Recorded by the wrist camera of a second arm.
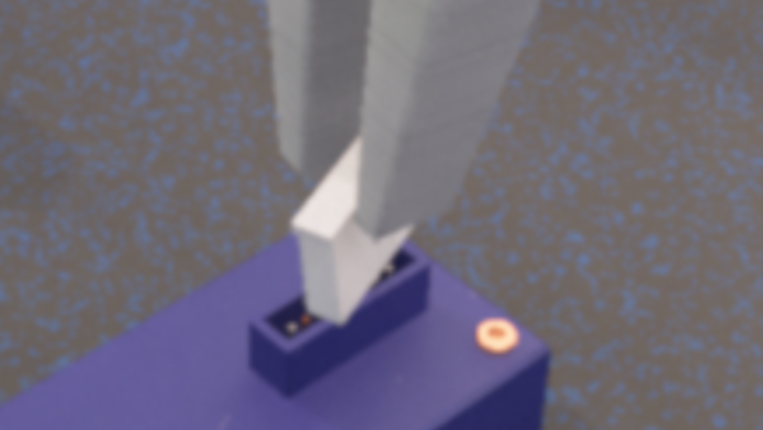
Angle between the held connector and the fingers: 12.8°
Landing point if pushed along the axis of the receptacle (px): (367, 294)
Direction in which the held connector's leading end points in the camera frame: [0.02, 0.66, 0.75]
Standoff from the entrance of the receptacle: 6.5 mm

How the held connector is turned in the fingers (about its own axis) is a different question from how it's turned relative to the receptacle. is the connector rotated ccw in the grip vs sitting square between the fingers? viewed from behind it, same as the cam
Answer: yes

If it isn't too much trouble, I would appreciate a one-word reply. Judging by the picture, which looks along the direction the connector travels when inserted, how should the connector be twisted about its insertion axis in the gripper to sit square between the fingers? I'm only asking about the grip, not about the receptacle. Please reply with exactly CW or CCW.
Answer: CW
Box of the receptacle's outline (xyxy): [261, 239, 419, 341]
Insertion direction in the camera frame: [-0.06, 0.71, 0.70]
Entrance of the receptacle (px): (341, 289)

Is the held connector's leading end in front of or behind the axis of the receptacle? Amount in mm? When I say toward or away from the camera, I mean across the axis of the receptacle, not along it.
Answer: In front, 0.9 mm

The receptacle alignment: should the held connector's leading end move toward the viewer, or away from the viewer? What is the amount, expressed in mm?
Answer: Away, 0.9 mm
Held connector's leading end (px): (368, 259)

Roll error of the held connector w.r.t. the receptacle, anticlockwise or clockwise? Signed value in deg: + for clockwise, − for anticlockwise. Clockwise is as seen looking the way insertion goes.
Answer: -17.9

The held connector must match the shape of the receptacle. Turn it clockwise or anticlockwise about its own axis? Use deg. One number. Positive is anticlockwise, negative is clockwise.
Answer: -17.9

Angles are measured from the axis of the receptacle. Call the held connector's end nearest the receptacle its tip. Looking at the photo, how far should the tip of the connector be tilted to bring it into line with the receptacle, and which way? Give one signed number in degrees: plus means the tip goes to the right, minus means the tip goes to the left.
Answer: -4.9°

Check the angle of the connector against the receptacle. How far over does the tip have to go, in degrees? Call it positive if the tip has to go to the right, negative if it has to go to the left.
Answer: -4.9°
